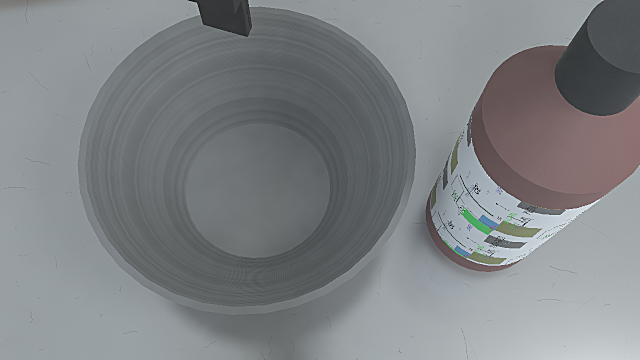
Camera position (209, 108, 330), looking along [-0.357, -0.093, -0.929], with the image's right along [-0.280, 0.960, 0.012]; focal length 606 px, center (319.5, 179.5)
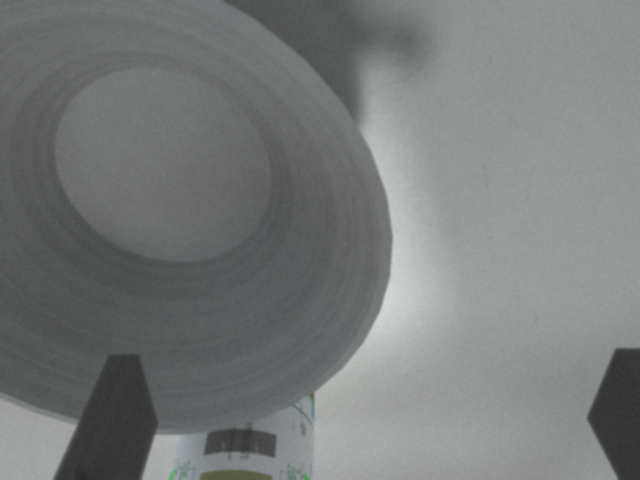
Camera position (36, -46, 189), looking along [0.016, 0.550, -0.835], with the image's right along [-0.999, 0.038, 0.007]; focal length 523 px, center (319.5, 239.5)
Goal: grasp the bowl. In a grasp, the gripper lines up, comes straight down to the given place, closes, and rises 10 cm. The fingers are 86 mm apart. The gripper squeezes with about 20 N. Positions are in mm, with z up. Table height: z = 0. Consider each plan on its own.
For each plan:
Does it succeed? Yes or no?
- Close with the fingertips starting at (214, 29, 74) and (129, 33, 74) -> No
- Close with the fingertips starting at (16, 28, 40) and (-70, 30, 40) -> No
